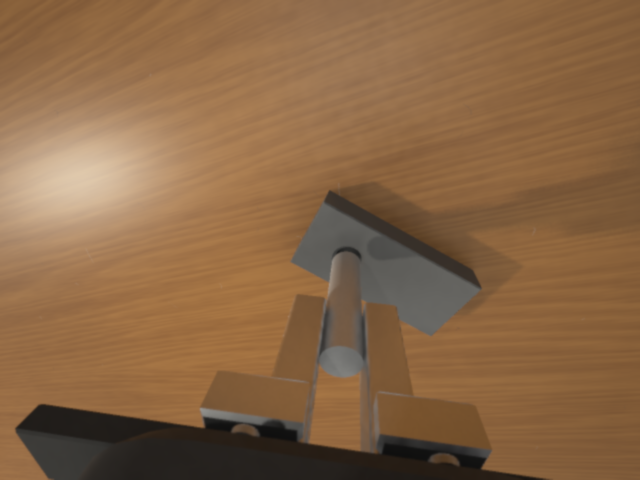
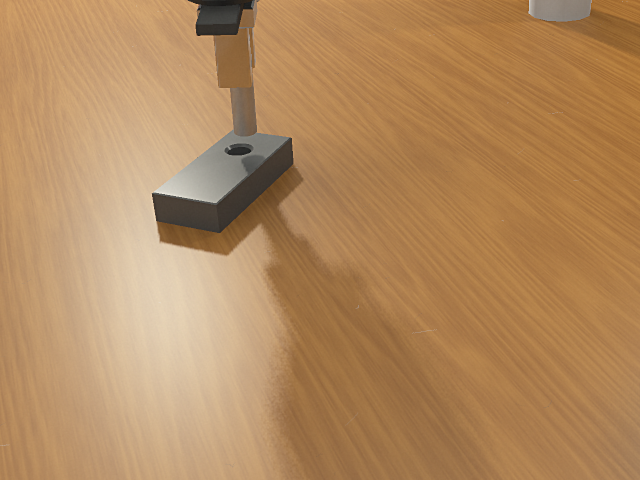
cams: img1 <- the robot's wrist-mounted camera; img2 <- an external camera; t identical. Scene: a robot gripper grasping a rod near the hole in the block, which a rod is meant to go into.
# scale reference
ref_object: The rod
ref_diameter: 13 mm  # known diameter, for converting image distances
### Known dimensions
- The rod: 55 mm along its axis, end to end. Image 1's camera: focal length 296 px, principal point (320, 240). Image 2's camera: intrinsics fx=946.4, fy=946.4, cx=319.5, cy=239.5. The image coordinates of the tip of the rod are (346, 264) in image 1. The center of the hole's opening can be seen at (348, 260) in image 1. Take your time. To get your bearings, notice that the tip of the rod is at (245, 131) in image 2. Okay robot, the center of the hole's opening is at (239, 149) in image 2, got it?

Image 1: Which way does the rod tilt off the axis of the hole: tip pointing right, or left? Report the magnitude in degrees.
4° left

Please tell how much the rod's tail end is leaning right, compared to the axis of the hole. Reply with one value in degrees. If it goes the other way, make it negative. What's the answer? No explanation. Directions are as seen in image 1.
4

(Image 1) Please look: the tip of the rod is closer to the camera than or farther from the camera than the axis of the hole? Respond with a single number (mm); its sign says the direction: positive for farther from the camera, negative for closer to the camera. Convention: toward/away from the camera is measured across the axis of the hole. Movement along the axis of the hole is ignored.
-4.6

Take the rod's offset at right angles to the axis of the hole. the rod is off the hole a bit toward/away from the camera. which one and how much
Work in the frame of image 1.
toward, 4.6 mm

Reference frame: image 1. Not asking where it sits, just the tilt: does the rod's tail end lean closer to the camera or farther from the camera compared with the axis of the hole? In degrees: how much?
1° closer

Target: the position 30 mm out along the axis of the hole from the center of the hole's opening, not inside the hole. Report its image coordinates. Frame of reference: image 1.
(341, 298)

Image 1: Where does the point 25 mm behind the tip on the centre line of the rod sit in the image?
(344, 298)

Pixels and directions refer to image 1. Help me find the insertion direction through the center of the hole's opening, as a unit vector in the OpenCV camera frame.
[0.17, -0.47, 0.87]

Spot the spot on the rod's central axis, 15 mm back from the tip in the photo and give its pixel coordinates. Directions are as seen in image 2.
(243, 106)

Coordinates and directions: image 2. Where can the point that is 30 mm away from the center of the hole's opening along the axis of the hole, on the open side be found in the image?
(233, 99)

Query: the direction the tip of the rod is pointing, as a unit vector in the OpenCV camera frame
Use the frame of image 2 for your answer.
[0.03, 0.83, 0.56]

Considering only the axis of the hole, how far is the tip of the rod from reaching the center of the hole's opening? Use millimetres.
10.8 mm

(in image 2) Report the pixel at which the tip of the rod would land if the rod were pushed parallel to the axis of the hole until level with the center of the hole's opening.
(247, 148)

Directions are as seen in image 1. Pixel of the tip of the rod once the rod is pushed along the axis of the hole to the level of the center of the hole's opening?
(348, 252)
